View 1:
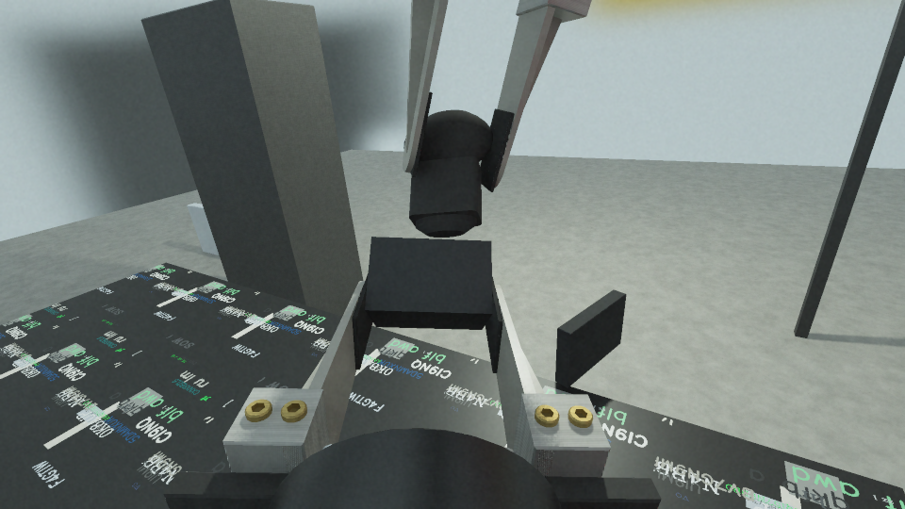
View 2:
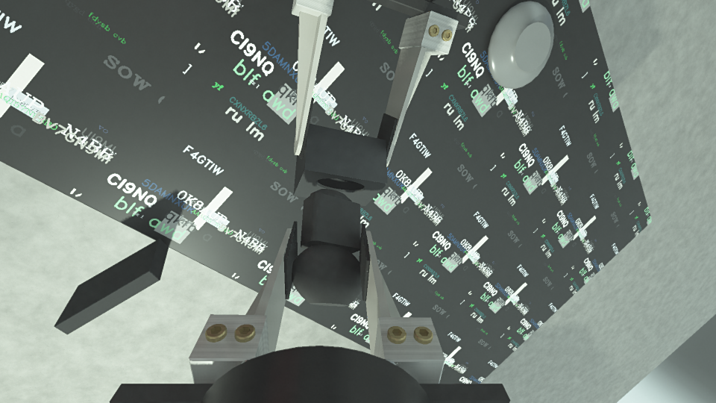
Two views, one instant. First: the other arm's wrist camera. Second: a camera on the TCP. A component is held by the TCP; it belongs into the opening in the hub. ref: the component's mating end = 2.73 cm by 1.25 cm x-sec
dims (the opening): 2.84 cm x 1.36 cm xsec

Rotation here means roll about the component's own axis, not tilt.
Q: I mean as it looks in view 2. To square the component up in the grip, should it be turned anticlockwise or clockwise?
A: Anticlockwise

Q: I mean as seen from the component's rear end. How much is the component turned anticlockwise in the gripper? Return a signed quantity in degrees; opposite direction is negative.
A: -30

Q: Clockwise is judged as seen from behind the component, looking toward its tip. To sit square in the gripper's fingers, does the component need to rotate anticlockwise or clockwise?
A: Anticlockwise
